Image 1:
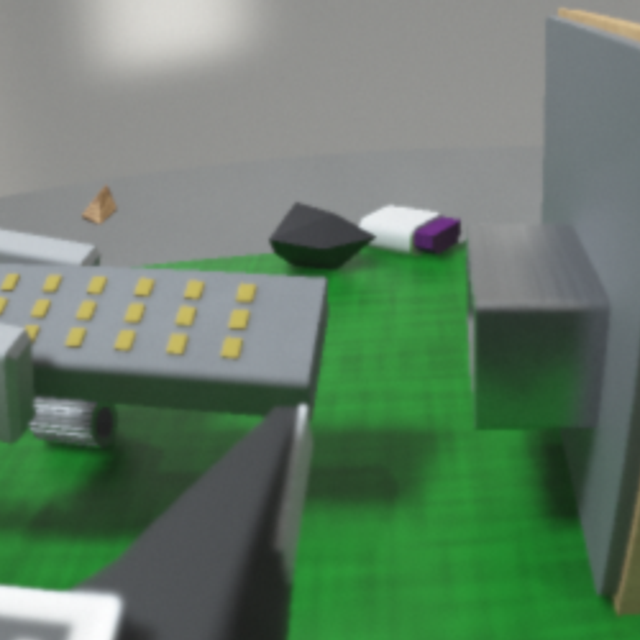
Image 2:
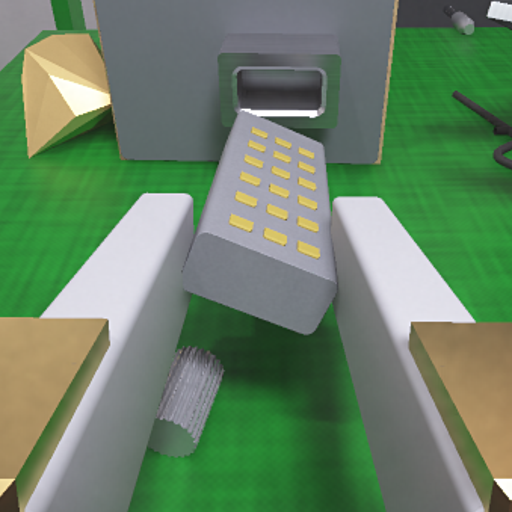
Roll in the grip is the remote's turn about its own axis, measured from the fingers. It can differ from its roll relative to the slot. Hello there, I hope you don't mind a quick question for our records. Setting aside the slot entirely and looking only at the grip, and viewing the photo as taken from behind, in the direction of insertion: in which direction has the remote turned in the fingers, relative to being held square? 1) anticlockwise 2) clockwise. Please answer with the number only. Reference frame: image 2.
2
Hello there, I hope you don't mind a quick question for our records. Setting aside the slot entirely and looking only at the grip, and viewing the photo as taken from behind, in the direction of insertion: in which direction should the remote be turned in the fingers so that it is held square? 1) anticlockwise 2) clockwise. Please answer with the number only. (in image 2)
1
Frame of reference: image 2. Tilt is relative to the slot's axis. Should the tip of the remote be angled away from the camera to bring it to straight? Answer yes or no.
no
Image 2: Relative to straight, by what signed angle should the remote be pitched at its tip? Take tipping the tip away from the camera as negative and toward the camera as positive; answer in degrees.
+7.1°
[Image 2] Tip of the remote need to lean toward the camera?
Yes
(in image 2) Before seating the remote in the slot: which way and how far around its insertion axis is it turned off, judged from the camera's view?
clockwise 23.3°
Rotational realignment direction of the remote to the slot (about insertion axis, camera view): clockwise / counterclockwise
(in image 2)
counterclockwise
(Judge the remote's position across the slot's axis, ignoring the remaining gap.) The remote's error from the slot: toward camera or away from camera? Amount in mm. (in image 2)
Away from camera, 6.1 mm.
